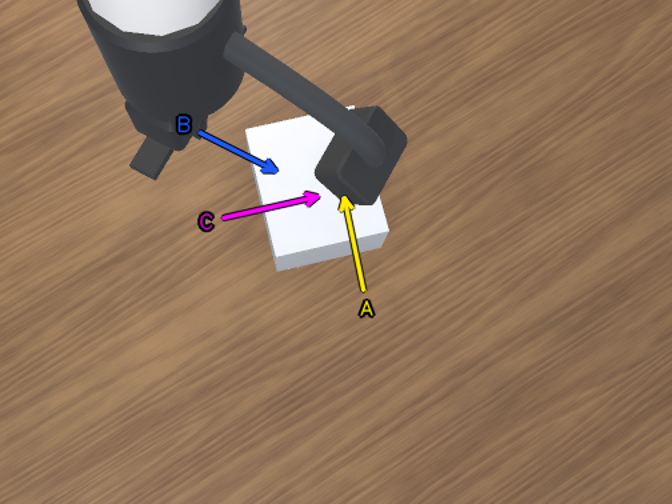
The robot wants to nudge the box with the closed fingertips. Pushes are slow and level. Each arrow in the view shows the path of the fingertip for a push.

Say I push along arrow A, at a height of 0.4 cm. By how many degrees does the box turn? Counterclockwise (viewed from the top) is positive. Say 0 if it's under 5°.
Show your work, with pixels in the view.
The push goes from (363, 290) to (344, 198).
In the view, it goes mostly up.
The center of mass is at (314, 190). Projected to the push's height, it's at (313, 198).
The push's line passes right of the center of mass.
Pushing up, right of the center of mass, turns it counterclockwise.
Answer: 36
